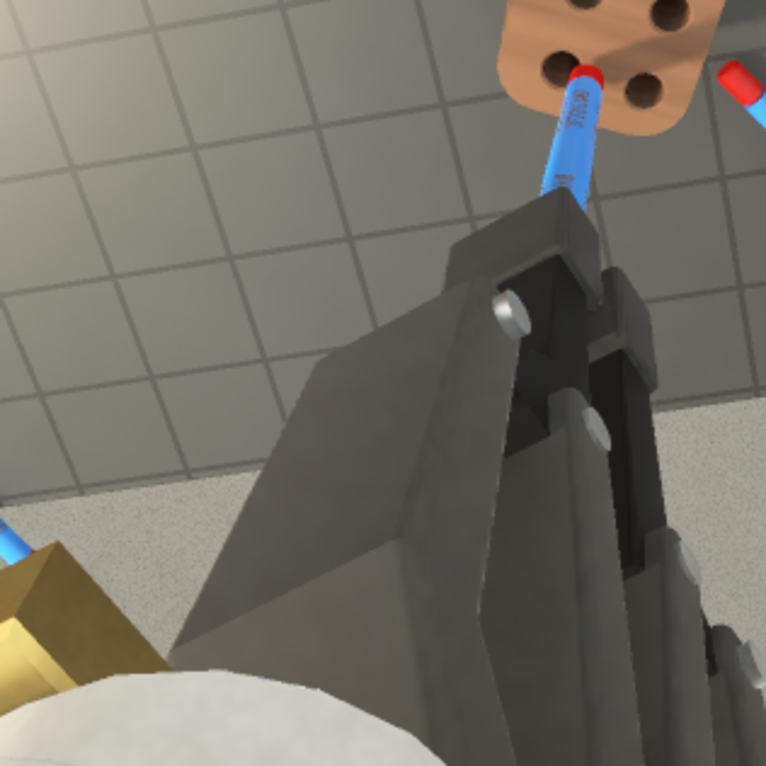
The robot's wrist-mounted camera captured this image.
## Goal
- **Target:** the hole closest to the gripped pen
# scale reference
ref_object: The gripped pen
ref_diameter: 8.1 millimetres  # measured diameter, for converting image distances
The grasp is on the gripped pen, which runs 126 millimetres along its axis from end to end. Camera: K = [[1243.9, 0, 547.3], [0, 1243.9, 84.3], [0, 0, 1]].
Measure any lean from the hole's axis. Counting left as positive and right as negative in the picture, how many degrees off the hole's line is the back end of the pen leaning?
3°
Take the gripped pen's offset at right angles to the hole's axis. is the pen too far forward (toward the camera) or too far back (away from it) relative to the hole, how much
too far back, 1 mm
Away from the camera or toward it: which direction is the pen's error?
Away from the camera.
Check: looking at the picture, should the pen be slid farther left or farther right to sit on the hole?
Farther left
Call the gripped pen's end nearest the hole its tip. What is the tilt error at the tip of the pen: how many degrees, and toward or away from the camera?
8° away from the camera
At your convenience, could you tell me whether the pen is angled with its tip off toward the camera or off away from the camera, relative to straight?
Away
